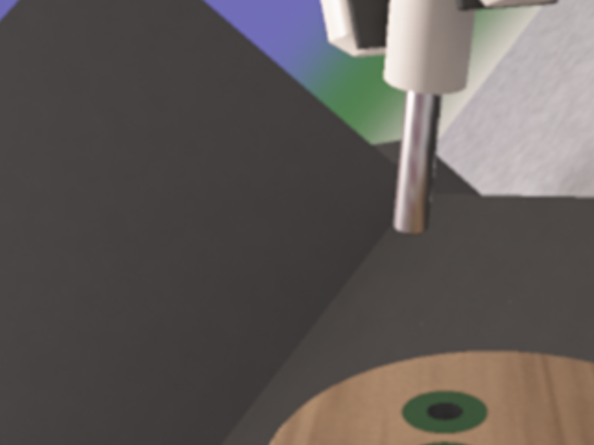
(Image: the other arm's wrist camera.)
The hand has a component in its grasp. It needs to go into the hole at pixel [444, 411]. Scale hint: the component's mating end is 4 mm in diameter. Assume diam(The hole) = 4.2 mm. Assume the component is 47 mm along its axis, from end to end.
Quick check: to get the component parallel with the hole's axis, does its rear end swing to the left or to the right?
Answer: left
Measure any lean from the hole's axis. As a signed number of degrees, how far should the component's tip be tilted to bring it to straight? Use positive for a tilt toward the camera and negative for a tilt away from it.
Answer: +7.8°
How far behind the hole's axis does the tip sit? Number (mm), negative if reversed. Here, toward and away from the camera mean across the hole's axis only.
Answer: 8.6
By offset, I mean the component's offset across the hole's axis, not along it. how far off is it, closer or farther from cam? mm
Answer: farther, 8.6 mm
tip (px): (410, 230)
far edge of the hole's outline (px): (444, 402)
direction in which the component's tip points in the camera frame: [-0.11, 0.88, 0.46]
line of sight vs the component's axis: 63.4°
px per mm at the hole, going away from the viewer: 4.4
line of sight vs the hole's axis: 60.5°
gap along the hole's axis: 19.0 mm
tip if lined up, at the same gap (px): (444, 255)
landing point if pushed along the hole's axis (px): (412, 376)
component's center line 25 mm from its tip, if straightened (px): (407, 8)
